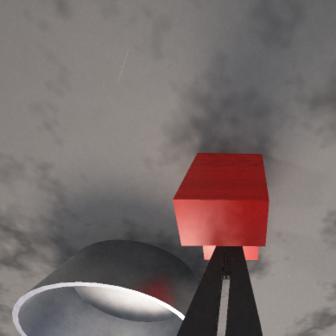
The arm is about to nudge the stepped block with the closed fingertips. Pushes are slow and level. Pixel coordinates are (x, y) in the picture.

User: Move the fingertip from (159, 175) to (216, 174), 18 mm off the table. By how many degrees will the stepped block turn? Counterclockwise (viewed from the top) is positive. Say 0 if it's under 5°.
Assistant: -28
